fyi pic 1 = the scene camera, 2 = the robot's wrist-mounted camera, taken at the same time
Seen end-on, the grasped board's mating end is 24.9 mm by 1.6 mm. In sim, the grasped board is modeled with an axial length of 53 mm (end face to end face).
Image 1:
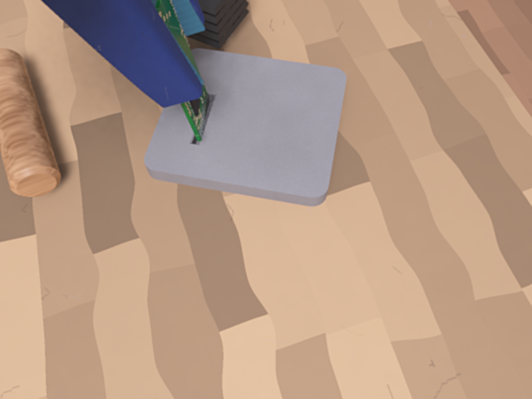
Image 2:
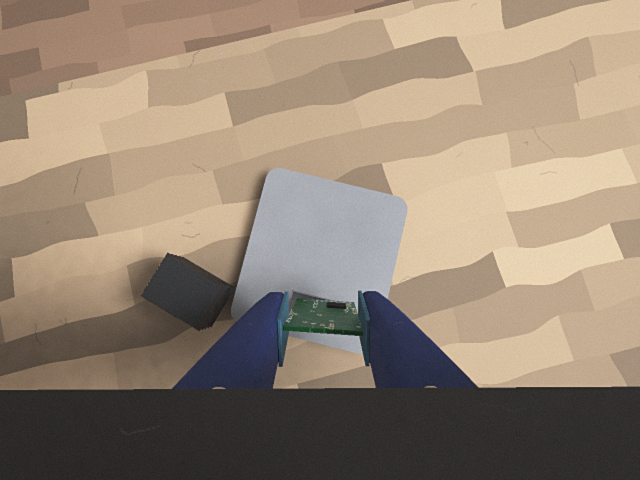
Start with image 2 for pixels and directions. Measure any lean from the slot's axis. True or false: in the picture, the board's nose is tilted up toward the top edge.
True

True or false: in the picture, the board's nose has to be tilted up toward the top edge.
False

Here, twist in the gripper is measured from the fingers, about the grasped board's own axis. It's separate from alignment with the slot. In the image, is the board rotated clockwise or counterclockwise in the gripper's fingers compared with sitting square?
clockwise

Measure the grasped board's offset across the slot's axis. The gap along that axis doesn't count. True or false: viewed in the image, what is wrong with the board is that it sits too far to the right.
True

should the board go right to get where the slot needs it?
no

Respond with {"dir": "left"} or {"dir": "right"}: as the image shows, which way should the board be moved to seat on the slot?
{"dir": "left"}

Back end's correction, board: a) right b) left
a

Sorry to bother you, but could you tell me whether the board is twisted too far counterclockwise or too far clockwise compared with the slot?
Counterclockwise

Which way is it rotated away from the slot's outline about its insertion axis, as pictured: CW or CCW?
CCW
